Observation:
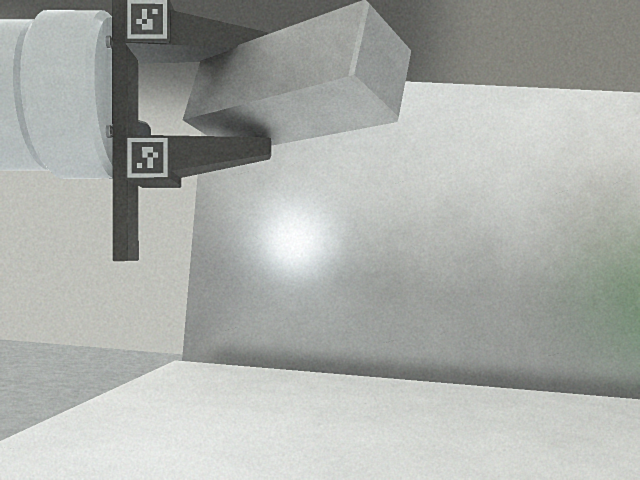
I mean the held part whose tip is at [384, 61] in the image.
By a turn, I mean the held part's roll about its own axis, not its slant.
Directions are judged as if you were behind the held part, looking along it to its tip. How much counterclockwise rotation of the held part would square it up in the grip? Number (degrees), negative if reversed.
-19.4
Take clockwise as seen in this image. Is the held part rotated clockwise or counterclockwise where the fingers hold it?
Clockwise
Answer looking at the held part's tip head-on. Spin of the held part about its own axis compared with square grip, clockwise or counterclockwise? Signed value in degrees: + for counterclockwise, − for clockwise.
-19.4
